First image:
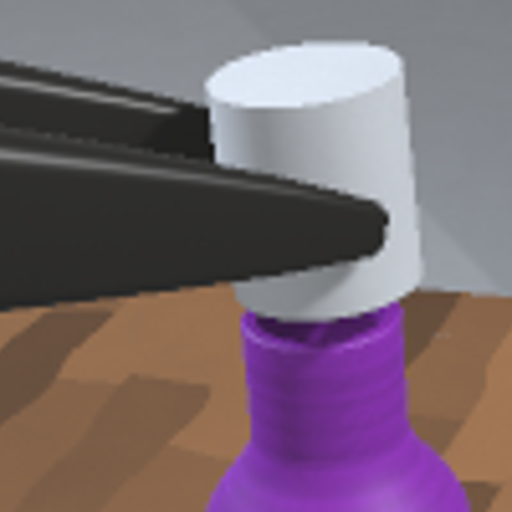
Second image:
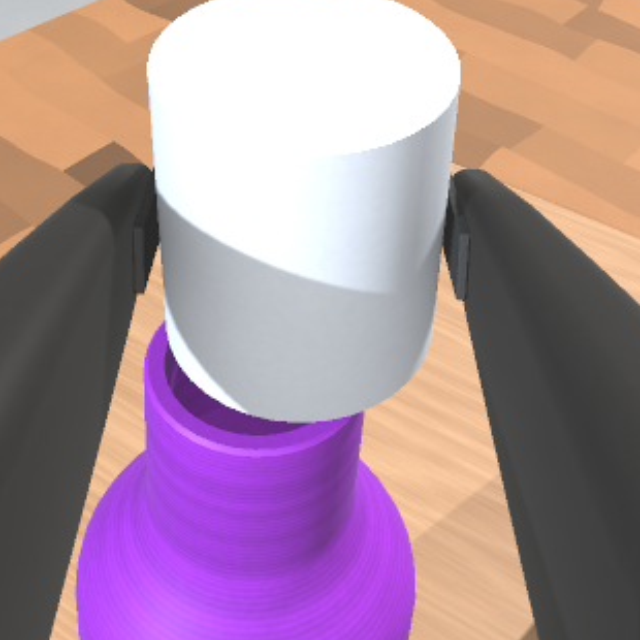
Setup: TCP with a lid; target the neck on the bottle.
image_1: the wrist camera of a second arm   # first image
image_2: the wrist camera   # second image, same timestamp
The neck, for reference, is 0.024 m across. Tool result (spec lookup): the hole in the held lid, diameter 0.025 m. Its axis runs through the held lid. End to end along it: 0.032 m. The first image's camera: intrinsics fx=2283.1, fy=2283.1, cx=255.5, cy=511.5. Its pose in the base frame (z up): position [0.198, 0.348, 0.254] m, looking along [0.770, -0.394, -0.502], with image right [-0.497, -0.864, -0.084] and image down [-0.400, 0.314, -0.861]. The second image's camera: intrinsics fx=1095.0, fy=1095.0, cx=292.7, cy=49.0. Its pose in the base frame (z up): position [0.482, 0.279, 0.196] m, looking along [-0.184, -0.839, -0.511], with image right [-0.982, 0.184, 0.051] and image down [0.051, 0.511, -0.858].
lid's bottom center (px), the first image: x=328, y=282
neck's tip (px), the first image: x=320, y=313
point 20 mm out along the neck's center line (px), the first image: x=311, y=187
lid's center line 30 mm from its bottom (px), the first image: x=305, y=84
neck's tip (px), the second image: x=256, y=360
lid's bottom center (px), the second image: x=299, y=315
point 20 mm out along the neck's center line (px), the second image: x=263, y=214
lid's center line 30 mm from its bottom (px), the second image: x=303, y=74
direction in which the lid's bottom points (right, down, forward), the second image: [-0.01, 0.84, 0.54]
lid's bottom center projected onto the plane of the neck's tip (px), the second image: x=296, y=361
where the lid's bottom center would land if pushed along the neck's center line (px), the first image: x=331, y=323
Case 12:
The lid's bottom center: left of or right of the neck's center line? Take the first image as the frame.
right
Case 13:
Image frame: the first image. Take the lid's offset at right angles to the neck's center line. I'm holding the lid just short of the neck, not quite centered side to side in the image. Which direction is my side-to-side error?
Rightward.
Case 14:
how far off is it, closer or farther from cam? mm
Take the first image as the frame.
closer, 3.9 mm
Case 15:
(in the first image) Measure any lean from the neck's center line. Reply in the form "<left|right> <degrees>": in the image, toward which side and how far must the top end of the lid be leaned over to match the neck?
right 2.2
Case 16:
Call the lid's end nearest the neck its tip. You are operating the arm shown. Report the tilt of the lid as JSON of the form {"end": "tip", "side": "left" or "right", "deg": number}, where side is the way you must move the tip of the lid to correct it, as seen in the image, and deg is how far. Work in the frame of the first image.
{"end": "tip", "side": "left", "deg": 2.2}
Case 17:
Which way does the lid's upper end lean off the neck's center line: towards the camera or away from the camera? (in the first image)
away
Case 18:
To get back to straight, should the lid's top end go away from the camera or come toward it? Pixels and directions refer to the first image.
Toward
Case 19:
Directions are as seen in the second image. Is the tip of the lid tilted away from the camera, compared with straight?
Yes
